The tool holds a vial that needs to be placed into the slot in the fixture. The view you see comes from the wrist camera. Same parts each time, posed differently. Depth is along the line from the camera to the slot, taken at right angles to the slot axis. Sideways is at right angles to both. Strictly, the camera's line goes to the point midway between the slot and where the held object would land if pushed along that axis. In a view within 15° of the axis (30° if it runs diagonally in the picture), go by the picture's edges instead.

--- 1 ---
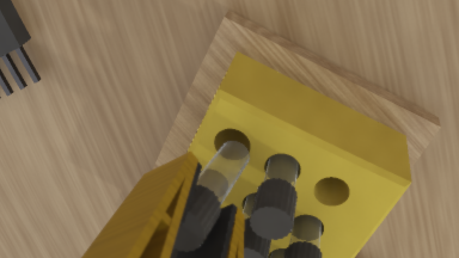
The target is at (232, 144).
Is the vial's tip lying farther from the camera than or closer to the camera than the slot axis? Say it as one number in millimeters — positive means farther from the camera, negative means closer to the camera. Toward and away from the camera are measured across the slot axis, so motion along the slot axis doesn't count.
2.3
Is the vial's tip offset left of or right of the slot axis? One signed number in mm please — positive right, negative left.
1.9
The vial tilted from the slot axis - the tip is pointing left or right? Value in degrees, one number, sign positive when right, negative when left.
8

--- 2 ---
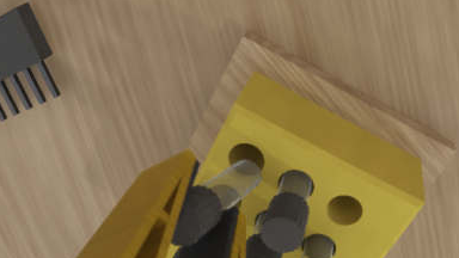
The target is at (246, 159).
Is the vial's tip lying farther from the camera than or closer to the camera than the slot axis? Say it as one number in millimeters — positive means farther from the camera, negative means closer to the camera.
3.7
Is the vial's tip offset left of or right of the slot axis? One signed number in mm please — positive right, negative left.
2.2
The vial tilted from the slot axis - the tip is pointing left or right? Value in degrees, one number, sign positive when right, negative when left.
12

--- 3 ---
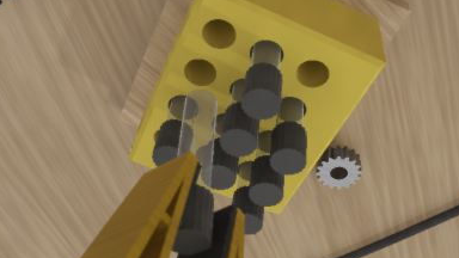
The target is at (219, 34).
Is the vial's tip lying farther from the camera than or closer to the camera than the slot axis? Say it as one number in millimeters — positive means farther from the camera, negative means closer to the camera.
5.0
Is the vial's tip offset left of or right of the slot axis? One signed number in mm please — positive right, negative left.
-0.4
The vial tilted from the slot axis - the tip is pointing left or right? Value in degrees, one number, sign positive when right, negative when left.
-5

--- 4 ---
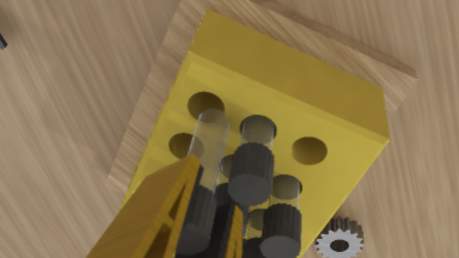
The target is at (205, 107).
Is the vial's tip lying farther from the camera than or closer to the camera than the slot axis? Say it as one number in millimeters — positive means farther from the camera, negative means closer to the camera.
2.8
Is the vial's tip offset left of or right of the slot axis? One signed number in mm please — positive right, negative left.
3.5
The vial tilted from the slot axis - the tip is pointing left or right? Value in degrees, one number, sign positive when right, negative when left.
0

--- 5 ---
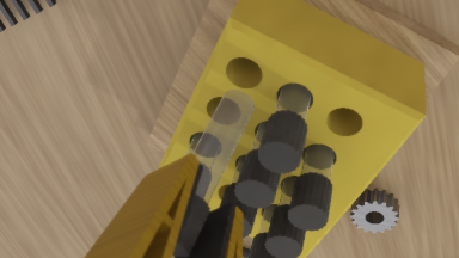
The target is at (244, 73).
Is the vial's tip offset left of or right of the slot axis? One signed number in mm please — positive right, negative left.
1.8
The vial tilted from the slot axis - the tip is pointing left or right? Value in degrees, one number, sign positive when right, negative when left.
5

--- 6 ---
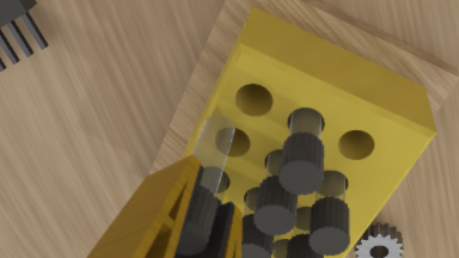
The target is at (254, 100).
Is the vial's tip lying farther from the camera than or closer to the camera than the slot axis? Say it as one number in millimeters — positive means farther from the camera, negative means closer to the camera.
9.9
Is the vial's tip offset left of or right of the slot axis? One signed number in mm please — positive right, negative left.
-7.7
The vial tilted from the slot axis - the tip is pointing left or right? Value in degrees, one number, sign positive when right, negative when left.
1

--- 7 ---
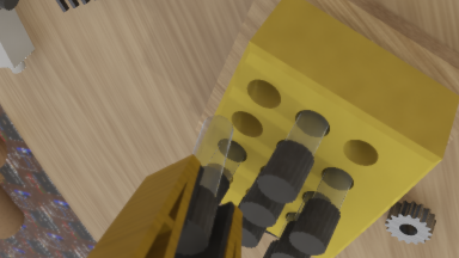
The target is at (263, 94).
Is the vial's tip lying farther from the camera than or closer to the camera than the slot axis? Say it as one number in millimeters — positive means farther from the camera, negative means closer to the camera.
9.3
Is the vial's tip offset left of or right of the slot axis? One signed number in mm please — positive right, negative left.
-5.8
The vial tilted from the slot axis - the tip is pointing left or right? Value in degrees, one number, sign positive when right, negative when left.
-10

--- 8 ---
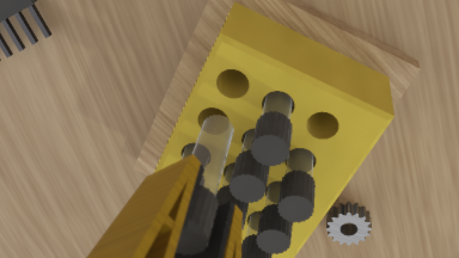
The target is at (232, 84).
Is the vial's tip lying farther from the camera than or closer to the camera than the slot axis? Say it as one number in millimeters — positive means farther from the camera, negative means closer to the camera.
0.0
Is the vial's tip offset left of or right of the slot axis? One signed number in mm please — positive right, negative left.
0.0
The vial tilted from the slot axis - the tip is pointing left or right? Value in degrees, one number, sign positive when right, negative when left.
0
